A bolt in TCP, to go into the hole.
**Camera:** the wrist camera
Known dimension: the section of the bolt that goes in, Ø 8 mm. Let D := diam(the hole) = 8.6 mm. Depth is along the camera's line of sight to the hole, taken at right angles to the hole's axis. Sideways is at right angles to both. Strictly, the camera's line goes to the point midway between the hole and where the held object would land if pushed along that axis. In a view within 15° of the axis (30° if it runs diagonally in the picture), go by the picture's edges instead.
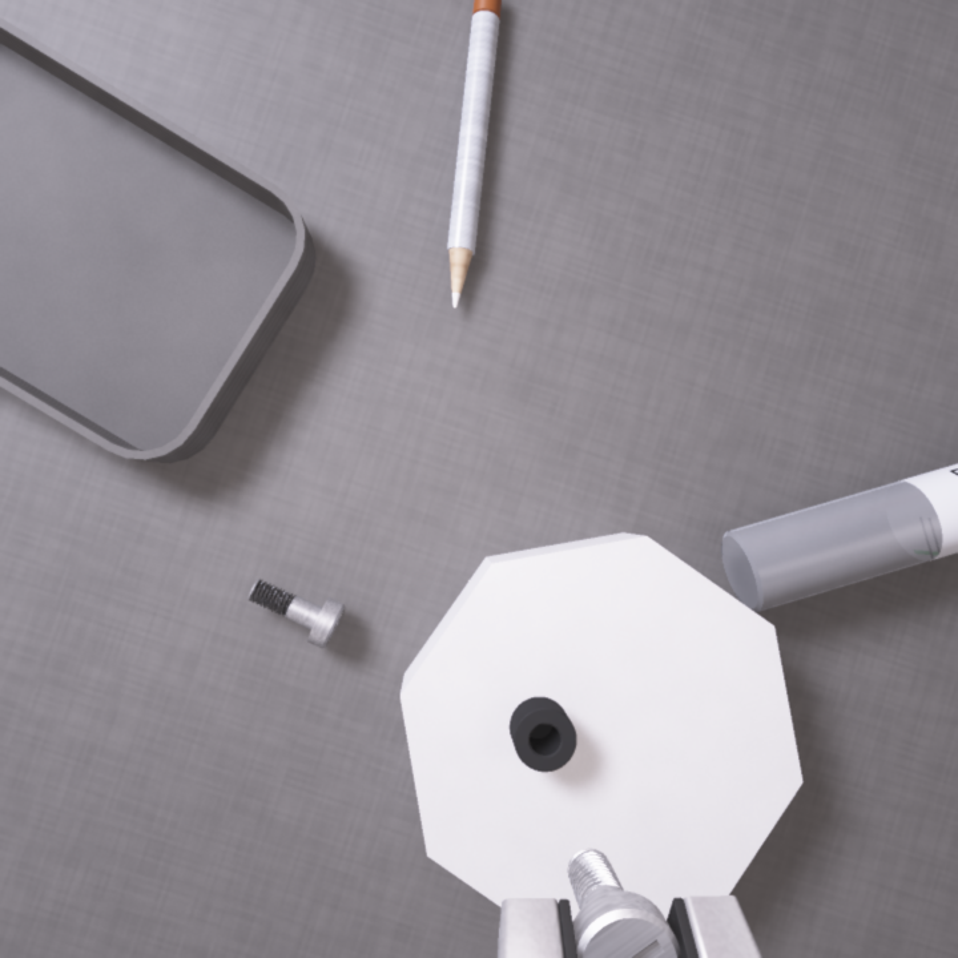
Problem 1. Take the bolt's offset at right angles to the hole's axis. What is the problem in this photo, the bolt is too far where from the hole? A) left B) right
A

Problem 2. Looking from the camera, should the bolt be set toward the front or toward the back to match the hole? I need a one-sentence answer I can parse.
It should be set toward the back.

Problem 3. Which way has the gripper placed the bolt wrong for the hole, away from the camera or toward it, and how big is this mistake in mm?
Toward the camera, 1.3 mm.
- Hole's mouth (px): (545, 740)
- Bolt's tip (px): (589, 869)
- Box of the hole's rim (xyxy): [530, 724, 560, 756]
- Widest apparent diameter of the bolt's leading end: 44 px
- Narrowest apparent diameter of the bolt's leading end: 43 px
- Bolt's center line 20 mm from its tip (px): (615, 933)
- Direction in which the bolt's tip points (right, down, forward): [-0.04, 0.03, 1.00]
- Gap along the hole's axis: 74.5 mm
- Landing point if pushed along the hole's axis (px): (535, 740)
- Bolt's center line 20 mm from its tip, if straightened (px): (615, 933)
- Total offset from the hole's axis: 2.8 mm
